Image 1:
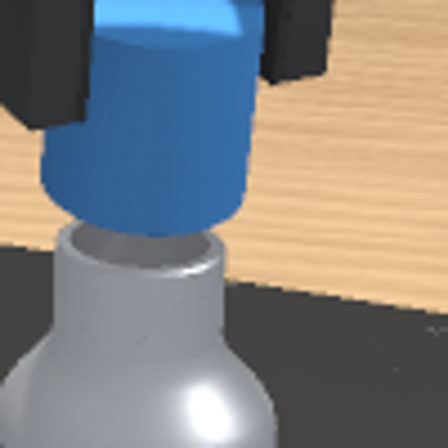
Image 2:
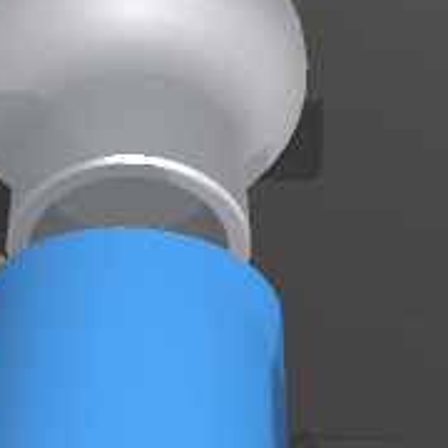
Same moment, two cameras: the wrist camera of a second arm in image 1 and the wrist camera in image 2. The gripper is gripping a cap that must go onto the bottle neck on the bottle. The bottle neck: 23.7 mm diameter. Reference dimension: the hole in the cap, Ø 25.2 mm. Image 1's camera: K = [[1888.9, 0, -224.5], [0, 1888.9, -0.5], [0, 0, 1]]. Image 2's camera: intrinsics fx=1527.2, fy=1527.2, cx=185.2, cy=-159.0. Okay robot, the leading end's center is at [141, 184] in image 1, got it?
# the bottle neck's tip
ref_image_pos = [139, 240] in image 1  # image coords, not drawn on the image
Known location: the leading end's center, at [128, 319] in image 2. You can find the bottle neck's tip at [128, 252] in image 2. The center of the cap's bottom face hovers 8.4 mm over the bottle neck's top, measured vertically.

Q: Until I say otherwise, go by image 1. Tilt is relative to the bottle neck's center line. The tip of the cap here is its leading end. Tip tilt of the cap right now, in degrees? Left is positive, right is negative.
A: +3°
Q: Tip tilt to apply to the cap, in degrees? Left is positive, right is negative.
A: -3°
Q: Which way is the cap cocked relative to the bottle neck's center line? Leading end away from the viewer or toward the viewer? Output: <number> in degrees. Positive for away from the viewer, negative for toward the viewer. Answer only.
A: +9
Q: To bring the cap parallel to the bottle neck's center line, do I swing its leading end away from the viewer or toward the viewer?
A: Toward
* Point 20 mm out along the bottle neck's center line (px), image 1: [143, 105]
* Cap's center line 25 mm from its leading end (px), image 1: [155, 22]
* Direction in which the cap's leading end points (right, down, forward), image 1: [0.01, 0.91, 0.41]
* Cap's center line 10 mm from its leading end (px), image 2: [123, 419]
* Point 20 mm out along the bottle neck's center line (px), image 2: [127, 423]
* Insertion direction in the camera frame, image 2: [-0.03, -0.49, 0.87]
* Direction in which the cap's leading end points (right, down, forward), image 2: [0.01, -0.63, 0.78]
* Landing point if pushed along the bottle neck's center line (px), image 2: [129, 252]
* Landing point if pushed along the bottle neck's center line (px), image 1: [139, 240]
